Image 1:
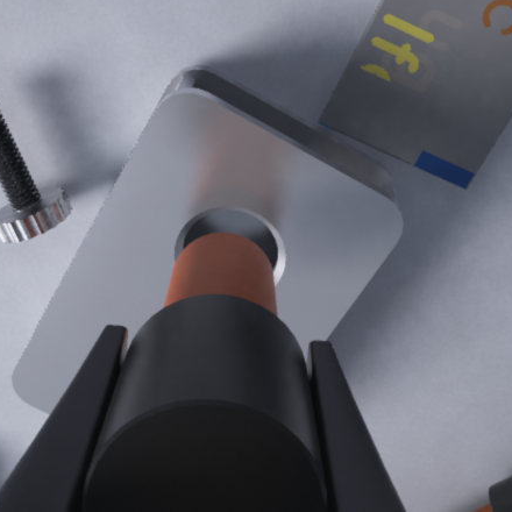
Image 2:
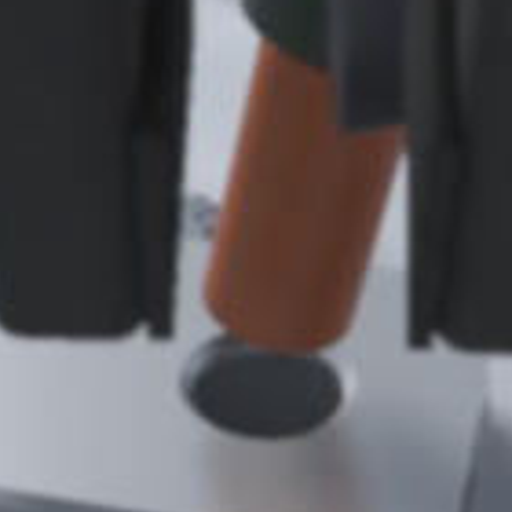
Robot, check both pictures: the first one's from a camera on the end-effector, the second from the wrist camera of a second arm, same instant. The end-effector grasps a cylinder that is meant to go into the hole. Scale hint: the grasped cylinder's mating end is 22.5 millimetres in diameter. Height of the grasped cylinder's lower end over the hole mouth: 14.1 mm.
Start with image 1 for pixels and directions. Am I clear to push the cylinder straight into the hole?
Not yet. Tilt the cylinder's rear end 11° away from the viewer, pivoting on its leading end. Move the cylinder 0.6 mm to the right and 1.3 mm away from the viewer. Then slide it straight in.
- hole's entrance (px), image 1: (229, 257)
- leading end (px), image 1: (222, 281)
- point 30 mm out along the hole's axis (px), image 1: (218, 326)
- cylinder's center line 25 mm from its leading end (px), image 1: (219, 325)
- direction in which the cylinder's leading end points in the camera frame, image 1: [0.00, -0.24, 0.97]
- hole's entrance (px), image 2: (267, 380)
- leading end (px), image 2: (277, 302)
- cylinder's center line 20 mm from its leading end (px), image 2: (307, 191)
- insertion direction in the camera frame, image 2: [0.01, 0.83, 0.55]
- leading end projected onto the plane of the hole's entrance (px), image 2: (275, 377)
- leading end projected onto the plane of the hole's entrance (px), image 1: (227, 251)
